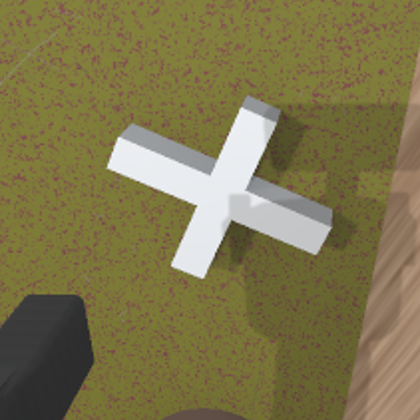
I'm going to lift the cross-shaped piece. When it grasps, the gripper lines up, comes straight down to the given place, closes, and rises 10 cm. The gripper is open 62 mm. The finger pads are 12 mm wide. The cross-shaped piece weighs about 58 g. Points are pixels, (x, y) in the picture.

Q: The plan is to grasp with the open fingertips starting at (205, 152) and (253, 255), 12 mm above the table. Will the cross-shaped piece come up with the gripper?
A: Yes
